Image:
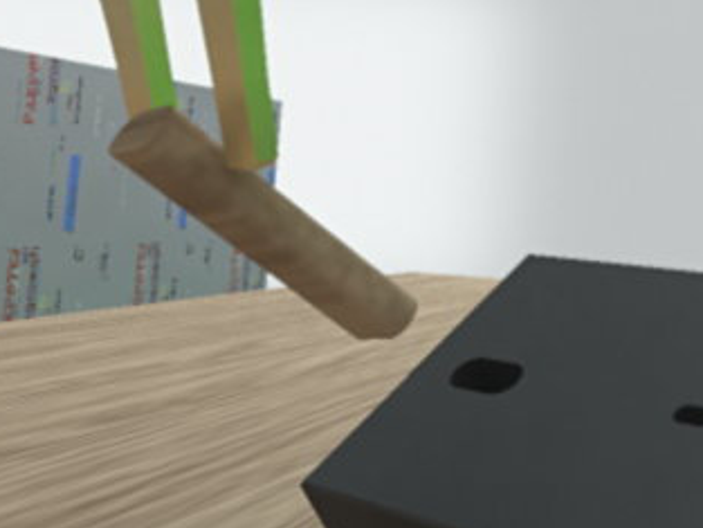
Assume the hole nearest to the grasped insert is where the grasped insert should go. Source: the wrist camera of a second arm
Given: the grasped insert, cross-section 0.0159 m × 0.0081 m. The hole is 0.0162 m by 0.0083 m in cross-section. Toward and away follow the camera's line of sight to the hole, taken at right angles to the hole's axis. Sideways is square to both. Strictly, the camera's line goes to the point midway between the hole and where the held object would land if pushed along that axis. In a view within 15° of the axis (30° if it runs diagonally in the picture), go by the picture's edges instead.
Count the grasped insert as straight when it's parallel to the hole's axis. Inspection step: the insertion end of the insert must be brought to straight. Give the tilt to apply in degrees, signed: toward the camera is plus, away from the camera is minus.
3.8°
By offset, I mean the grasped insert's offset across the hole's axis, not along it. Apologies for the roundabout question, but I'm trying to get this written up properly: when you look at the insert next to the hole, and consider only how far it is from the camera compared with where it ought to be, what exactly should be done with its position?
Move it farther from the camera
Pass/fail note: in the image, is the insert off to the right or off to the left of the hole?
Off to the left
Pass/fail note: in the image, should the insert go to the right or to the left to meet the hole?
To the right
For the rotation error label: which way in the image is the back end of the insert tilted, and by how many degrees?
Left, 21.0°
